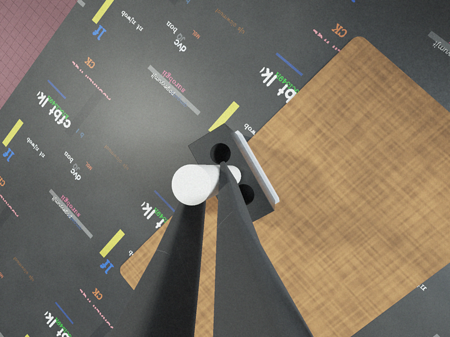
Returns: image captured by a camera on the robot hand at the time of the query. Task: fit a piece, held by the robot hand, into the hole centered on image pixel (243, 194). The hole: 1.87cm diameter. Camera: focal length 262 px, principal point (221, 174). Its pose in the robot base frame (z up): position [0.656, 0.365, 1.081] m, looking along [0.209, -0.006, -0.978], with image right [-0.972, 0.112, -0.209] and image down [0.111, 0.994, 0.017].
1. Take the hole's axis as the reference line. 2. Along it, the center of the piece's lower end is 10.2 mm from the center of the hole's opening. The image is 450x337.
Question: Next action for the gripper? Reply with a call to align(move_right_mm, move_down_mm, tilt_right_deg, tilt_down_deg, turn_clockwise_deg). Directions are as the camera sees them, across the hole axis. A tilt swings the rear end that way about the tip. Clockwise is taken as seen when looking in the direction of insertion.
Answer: align(9.5, 16.6, -1, -1, 0)

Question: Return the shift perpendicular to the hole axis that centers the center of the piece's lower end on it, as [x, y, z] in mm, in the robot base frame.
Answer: [-7.5, 17.6, 0.0]

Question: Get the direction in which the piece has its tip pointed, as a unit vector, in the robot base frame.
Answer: [0.02, -0.01, -1.00]

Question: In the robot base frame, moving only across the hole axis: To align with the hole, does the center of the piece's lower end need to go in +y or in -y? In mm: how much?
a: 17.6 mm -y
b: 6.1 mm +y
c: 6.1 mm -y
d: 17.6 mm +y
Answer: d

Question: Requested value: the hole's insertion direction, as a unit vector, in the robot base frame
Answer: [0.00, 0.00, -1.00]
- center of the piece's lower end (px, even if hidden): (230, 175)
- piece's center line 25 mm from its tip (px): (225, 177)
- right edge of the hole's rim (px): (254, 195)
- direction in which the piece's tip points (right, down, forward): [0.19, -0.03, 0.98]
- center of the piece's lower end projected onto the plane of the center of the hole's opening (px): (232, 175)
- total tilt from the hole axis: 1 deg
